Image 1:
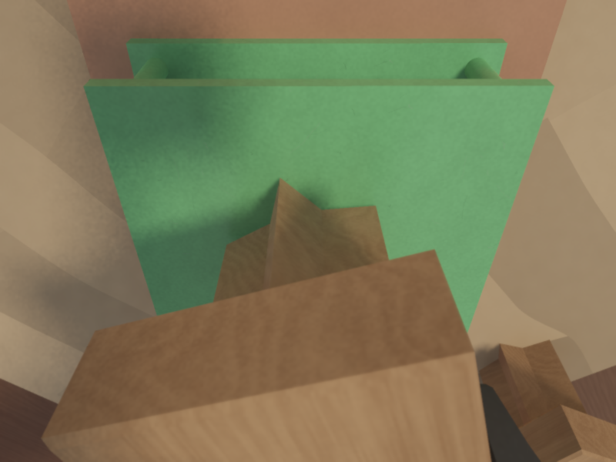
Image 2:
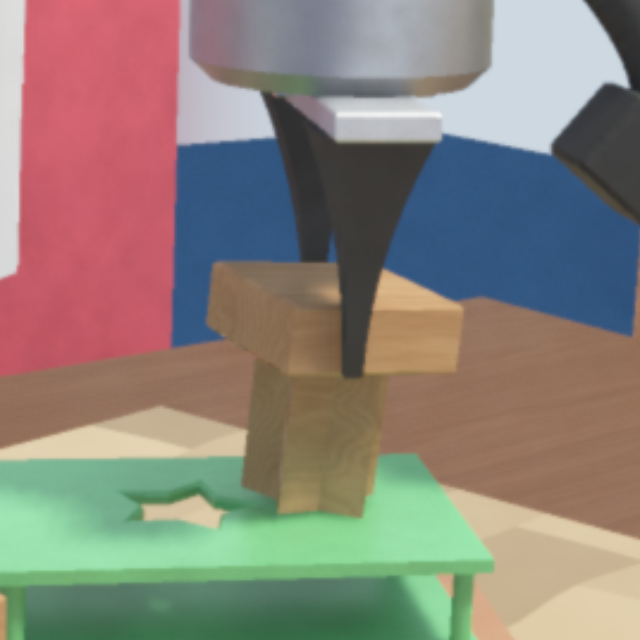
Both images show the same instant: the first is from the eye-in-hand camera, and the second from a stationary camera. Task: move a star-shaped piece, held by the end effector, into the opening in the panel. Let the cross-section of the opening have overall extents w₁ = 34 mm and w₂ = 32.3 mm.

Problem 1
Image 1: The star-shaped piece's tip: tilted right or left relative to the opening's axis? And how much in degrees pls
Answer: 0°
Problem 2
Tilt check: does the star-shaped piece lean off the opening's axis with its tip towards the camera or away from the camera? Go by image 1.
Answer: Away
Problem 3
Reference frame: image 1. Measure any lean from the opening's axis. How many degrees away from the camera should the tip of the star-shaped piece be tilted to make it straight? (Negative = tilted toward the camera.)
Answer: -4°
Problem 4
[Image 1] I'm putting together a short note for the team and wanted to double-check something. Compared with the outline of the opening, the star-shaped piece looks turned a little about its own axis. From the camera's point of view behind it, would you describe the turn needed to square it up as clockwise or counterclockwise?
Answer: Clockwise
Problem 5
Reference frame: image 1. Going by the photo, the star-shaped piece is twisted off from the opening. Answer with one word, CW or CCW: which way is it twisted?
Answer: CCW
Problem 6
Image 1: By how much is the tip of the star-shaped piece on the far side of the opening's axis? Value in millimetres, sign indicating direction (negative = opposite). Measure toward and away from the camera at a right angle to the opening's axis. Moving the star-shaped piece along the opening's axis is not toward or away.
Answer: -31.0
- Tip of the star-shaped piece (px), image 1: [306, 245]
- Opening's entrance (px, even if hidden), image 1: [305, 329]
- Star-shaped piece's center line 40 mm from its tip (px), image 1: [307, 406]
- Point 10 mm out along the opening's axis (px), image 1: [305, 361]
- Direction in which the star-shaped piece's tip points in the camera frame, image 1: [-0.01, -0.57, 0.82]
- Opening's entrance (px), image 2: [185, 504]
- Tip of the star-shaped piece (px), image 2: [311, 497]
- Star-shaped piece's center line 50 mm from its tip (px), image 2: [334, 300]
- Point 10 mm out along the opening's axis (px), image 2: [186, 465]
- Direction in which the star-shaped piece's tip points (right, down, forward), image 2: [-0.12, 0.97, 0.23]
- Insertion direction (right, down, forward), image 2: [-0.05, 0.97, 0.24]
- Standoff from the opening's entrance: 1.3 mm
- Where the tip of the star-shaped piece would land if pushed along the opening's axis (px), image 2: [310, 502]
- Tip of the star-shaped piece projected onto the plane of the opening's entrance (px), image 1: [306, 241]
